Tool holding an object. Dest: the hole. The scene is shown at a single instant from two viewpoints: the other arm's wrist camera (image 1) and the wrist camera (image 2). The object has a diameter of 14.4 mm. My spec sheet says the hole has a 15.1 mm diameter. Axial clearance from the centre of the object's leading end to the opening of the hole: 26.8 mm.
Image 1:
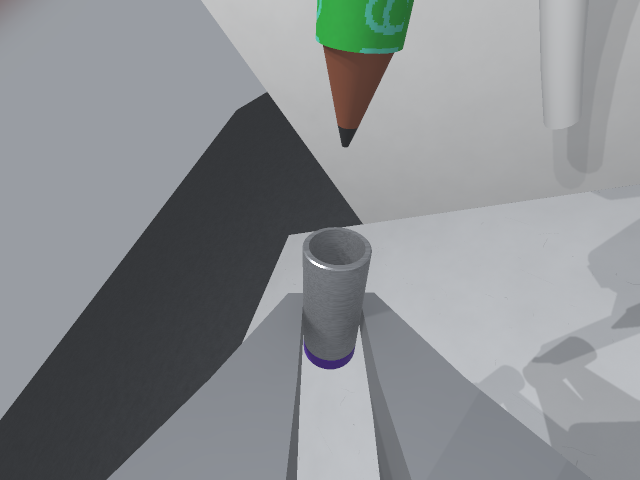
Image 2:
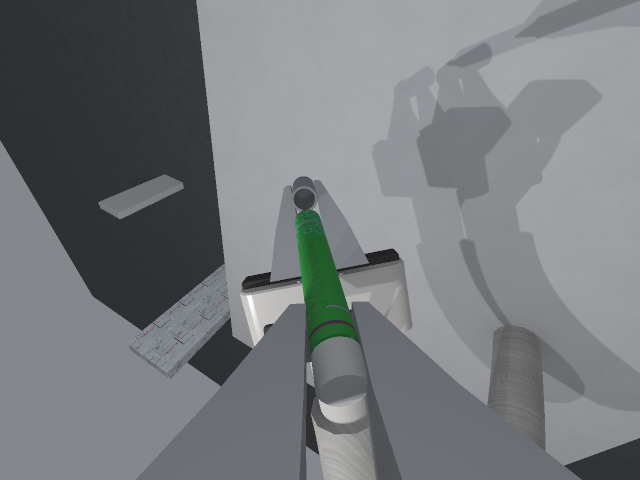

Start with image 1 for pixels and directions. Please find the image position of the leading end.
(345, 145)
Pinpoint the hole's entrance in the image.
(337, 246)
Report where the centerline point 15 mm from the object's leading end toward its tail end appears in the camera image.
(356, 64)
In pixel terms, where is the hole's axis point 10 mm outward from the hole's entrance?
(339, 213)
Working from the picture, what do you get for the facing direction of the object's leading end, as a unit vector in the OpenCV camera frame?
[-0.06, 0.70, 0.71]
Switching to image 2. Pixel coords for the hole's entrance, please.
(304, 199)
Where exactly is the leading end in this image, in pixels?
(305, 208)
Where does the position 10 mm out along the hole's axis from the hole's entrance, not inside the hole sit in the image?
(304, 202)
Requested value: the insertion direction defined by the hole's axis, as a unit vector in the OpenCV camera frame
[-0.07, -0.35, 0.93]
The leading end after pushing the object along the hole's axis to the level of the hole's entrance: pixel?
(304, 199)
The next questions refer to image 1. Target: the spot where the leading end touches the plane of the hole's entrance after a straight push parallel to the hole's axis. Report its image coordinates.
(337, 246)
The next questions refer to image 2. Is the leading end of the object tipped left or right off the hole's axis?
Left
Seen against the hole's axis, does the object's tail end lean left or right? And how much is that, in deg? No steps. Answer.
Right, 4°
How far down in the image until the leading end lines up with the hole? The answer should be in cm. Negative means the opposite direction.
0.00
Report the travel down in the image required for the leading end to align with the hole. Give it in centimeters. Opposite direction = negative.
0.00
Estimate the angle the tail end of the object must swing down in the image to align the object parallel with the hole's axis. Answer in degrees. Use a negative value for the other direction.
-8
